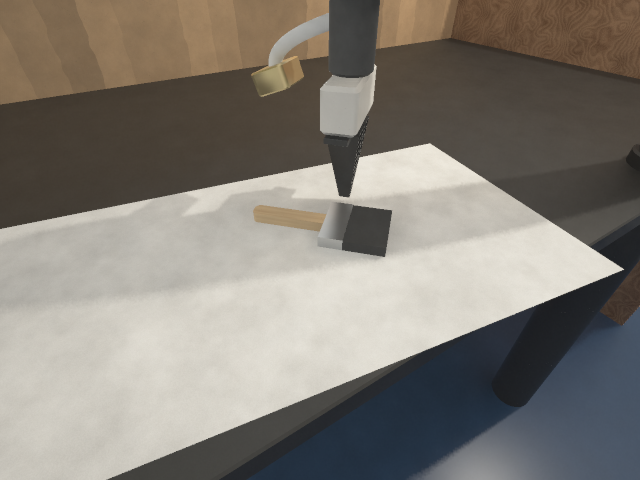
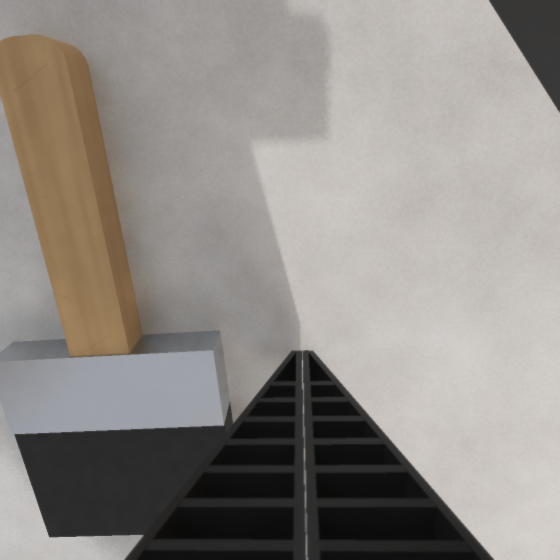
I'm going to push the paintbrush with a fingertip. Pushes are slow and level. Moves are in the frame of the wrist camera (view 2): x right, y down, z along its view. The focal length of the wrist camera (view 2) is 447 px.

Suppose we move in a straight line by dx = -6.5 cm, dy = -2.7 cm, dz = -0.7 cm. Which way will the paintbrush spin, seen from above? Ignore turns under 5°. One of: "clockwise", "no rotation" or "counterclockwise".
counterclockwise

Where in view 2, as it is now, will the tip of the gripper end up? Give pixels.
(79, 278)

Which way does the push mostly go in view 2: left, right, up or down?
left
